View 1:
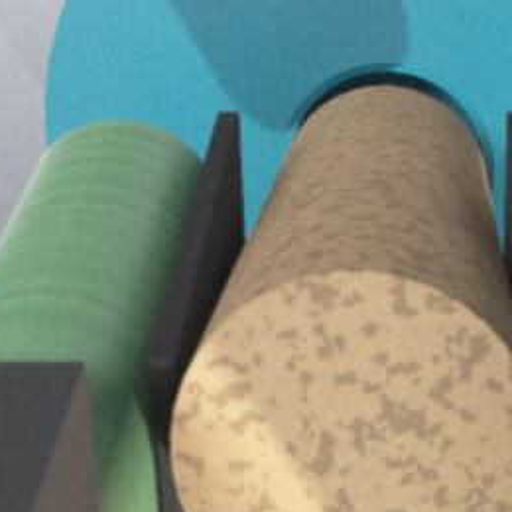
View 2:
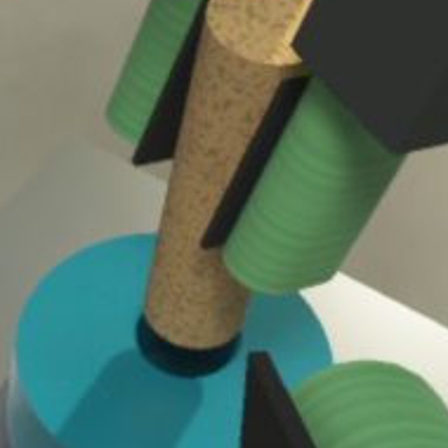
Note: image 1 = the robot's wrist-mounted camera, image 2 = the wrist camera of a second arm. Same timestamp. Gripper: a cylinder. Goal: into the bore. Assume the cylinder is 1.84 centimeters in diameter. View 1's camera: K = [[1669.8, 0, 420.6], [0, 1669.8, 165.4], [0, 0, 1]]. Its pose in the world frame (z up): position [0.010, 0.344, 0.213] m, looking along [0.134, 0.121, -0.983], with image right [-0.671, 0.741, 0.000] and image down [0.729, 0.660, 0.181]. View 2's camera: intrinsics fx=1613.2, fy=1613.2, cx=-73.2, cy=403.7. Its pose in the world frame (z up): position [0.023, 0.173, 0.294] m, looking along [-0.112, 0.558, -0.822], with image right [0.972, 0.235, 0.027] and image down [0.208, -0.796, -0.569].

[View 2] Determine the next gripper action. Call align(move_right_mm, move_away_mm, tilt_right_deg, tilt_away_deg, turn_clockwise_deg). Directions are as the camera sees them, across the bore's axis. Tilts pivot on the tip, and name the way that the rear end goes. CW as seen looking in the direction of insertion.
align(-0.1, 0.0, 0, 0, 0)
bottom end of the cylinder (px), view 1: [384, 187]
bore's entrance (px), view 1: [386, 170]
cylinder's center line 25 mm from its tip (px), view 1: [377, 251]
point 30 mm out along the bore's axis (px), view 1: [378, 242]
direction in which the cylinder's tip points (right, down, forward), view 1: [0.00, -0.18, 0.98]
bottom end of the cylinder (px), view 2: [193, 307]
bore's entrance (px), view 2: [186, 333]
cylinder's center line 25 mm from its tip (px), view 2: [218, 215]
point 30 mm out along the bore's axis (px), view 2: [214, 226]
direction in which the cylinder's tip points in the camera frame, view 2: [-0.03, 0.57, 0.82]
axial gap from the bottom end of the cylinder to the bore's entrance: 7.9 mm
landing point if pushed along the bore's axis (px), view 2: [186, 333]
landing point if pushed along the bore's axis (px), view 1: [386, 171]

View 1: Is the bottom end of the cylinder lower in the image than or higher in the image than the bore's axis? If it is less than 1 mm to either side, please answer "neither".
neither
